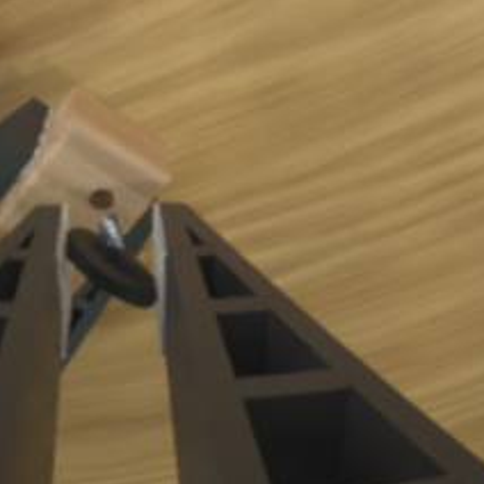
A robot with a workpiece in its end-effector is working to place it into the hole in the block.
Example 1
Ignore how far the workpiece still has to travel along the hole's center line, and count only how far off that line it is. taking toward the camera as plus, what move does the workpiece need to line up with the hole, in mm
+4.6 mm
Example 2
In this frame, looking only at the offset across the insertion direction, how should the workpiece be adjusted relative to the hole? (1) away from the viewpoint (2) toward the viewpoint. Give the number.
2
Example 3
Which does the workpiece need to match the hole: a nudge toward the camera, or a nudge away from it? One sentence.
It needs a nudge toward the camera.
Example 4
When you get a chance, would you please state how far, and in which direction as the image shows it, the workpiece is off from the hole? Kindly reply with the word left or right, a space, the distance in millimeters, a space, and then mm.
right 1.4 mm
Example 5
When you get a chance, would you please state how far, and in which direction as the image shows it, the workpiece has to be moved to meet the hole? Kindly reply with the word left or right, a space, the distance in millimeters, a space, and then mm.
left 1.4 mm
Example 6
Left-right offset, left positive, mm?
-1.4 mm
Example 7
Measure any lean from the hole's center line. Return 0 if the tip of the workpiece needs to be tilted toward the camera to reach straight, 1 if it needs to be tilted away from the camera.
0
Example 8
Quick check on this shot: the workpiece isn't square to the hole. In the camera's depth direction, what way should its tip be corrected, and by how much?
Toward the camera, 15°
